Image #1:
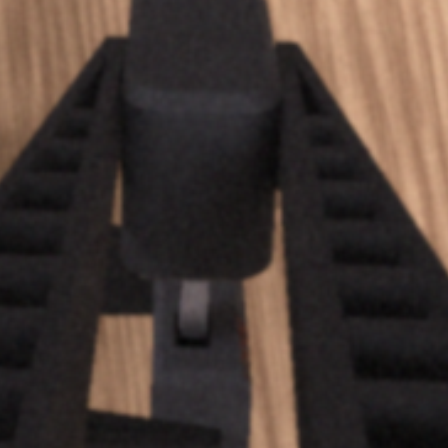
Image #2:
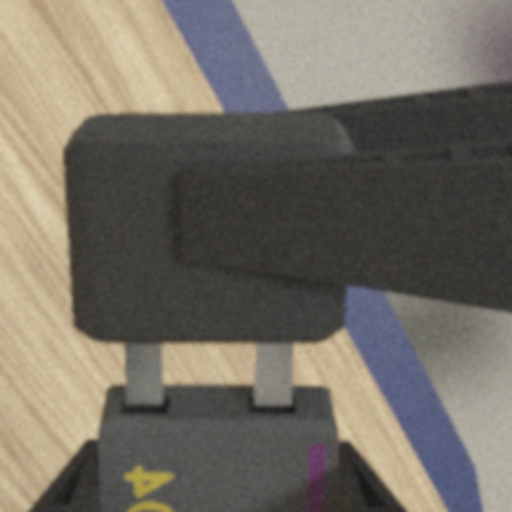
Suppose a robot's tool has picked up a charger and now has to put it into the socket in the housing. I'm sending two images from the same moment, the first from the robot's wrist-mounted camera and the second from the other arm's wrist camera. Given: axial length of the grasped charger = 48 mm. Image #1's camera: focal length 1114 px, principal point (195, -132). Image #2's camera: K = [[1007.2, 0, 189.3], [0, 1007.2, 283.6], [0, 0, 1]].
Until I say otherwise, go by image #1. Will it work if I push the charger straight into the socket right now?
Yes. It's lined up and straight, so guide it straight in.
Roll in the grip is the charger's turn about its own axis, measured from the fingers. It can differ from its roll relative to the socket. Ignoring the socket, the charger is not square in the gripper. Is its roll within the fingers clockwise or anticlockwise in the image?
Anticlockwise
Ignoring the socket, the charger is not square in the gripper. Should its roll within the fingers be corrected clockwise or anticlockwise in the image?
Clockwise
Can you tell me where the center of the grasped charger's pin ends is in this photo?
(192, 281)
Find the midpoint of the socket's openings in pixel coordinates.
(191, 284)
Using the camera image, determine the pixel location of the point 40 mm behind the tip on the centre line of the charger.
(199, 76)
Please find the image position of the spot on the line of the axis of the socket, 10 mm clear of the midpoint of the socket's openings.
(193, 236)
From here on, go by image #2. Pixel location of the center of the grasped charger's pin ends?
(208, 401)
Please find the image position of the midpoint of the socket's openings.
(208, 405)
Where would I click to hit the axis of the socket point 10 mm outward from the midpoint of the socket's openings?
(208, 353)
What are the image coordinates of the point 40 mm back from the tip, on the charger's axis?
(208, 178)
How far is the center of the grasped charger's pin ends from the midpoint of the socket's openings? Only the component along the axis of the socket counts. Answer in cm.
0.1 cm
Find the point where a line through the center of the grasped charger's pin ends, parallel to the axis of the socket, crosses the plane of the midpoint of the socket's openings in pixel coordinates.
(208, 404)
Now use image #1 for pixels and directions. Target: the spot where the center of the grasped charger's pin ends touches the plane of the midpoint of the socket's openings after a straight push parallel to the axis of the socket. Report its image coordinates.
(192, 284)
